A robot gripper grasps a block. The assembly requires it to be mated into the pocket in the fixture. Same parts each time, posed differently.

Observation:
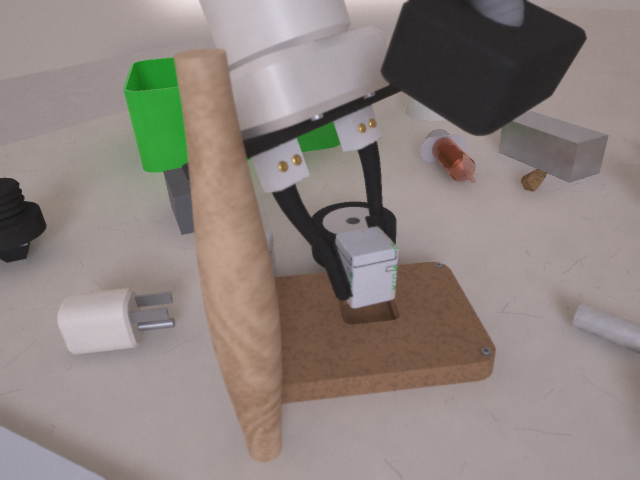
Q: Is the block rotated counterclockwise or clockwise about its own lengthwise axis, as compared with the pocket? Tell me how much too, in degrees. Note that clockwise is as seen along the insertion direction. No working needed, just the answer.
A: 14° counterclockwise
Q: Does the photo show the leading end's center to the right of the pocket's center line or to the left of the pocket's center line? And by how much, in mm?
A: 1.4 mm left
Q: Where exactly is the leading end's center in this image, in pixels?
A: [364, 291]

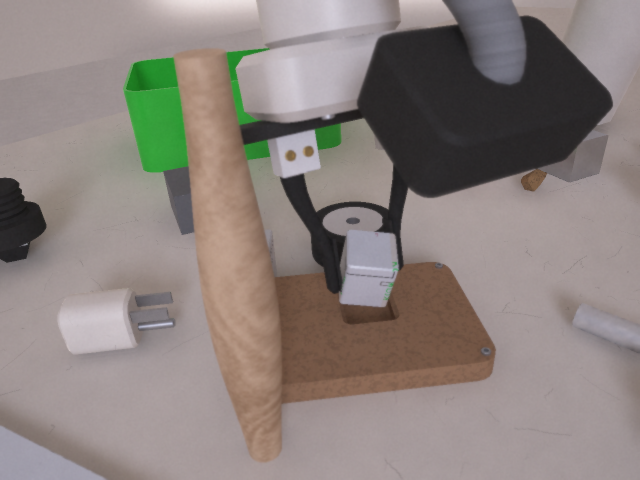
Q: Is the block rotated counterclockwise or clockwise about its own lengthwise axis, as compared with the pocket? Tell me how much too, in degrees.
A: 7° clockwise
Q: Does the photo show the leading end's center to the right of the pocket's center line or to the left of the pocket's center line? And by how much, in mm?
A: 2.7 mm left
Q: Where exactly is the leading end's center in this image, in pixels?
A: [361, 287]

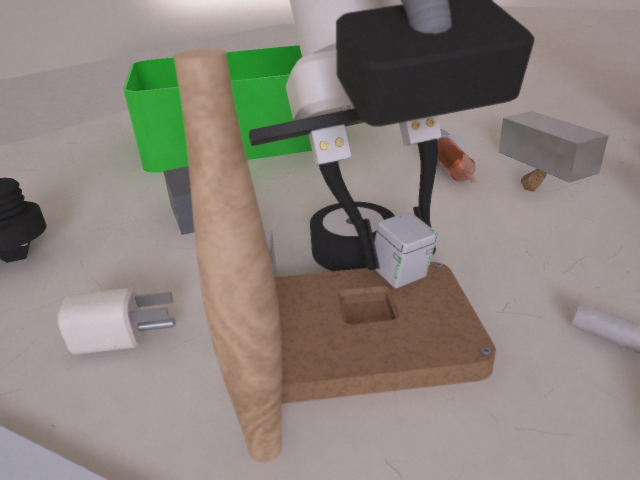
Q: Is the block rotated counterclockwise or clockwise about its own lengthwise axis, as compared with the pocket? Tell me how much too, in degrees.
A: 27° counterclockwise
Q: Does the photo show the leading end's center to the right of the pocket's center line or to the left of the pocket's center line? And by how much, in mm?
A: 15.4 mm right
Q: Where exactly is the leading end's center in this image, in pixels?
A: [397, 270]

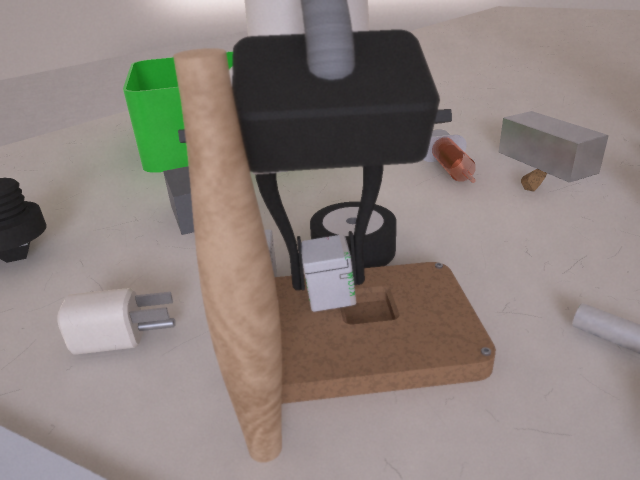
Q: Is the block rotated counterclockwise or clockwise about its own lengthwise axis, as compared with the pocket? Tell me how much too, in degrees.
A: 1° clockwise
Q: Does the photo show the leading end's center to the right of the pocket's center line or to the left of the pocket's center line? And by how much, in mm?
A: 18.0 mm left
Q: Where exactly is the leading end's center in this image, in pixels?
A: [331, 295]

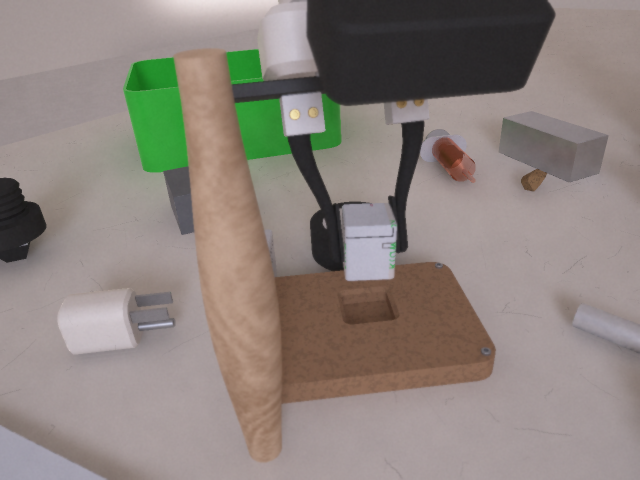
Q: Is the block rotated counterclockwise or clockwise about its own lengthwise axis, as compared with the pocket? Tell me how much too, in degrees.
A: 4° clockwise
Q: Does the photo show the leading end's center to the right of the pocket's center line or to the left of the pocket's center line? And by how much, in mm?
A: 0.0 mm
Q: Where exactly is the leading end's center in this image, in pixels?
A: [367, 267]

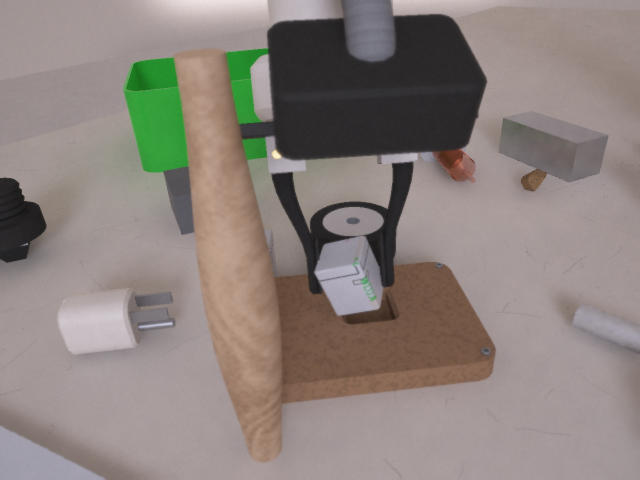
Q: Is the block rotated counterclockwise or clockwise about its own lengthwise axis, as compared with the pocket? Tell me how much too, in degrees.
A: 19° clockwise
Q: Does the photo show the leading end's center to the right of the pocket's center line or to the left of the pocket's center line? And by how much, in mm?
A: 3.1 mm left
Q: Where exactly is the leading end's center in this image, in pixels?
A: [361, 297]

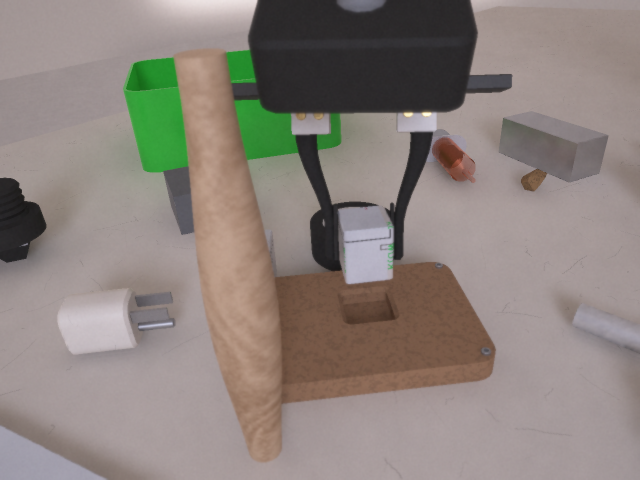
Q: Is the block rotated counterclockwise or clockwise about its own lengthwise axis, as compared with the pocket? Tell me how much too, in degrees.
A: 1° counterclockwise
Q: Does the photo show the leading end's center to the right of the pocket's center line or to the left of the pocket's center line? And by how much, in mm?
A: 0.9 mm left
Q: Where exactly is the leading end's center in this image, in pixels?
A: [365, 269]

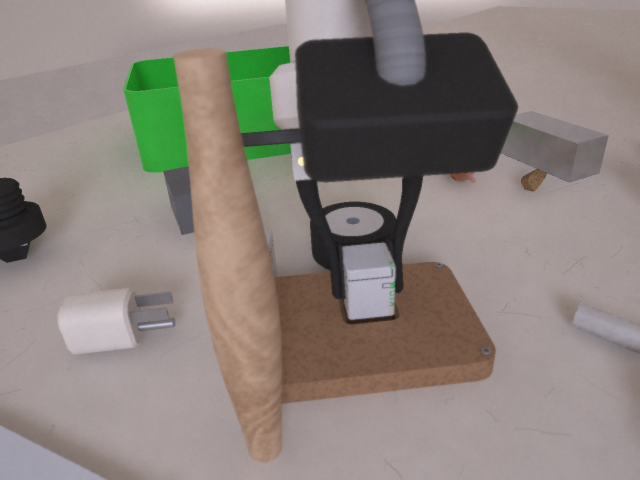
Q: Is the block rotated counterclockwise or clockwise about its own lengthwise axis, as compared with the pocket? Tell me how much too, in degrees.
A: 0°
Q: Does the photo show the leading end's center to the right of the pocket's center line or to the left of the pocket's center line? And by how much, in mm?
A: 0.0 mm
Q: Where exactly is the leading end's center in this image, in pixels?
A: [367, 304]
